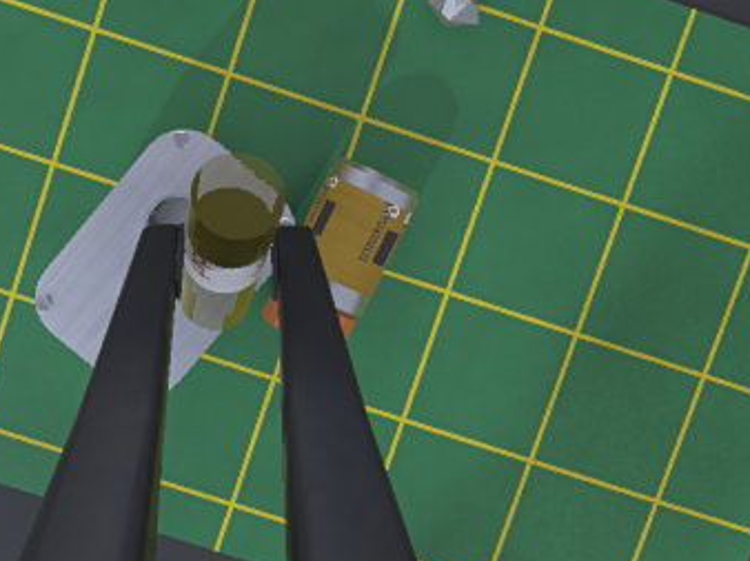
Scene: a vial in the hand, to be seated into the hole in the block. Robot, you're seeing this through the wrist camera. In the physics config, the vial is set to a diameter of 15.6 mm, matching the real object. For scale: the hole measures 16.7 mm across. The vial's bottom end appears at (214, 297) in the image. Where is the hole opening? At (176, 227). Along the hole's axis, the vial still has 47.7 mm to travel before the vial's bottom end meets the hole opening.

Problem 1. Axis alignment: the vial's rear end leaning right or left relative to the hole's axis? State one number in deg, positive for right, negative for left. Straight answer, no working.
6
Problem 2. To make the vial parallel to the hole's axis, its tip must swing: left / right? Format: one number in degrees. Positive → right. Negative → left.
6
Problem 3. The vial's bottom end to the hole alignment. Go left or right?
Left
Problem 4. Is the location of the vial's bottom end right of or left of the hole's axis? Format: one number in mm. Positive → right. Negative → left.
12
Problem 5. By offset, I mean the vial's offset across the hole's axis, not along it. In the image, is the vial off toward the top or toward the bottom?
Bottom
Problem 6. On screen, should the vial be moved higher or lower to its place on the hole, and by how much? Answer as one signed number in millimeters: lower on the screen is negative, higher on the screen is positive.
+12 mm
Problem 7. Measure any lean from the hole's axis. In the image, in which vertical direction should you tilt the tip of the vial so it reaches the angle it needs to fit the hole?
Up
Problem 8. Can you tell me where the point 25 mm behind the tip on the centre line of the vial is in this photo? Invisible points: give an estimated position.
(223, 258)
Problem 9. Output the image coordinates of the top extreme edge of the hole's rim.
(176, 197)
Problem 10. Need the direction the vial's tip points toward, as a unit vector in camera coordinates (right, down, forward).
[-0.11, 0.38, 0.92]
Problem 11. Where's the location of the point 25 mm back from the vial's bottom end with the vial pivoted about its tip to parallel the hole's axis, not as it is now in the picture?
(209, 318)
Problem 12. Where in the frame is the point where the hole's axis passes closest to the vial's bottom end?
(159, 245)
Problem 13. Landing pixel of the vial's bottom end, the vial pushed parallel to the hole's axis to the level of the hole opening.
(220, 268)
